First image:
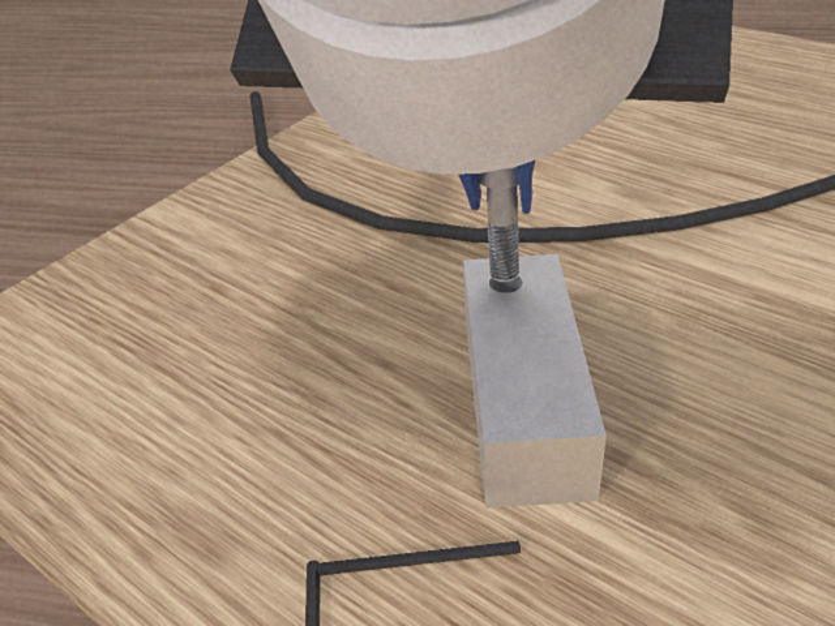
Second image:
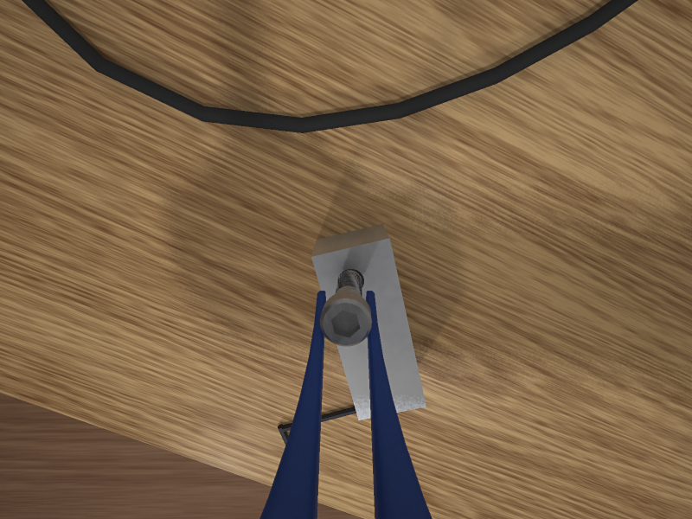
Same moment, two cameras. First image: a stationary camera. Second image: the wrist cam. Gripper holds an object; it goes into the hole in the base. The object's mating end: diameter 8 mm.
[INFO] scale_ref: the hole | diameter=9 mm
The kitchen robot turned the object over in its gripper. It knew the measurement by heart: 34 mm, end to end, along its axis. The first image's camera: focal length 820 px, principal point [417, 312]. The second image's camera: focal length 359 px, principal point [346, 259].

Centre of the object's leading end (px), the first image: [504, 274]
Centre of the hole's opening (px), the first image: [505, 282]
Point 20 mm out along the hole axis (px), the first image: [505, 220]
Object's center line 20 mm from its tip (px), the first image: [502, 208]
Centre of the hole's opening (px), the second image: [350, 281]
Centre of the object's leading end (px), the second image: [349, 281]
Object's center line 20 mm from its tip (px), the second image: [347, 302]
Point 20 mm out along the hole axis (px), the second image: [351, 306]
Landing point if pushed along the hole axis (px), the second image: [349, 279]
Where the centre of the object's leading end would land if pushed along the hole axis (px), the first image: [504, 280]
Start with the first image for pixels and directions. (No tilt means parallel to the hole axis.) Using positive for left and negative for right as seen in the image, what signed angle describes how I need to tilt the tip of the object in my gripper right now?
2°
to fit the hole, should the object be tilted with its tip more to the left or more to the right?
left
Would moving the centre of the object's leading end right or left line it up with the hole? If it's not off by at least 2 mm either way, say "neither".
neither
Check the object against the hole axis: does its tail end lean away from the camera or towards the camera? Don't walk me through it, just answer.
Away
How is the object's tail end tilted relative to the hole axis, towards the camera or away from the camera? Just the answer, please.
Away
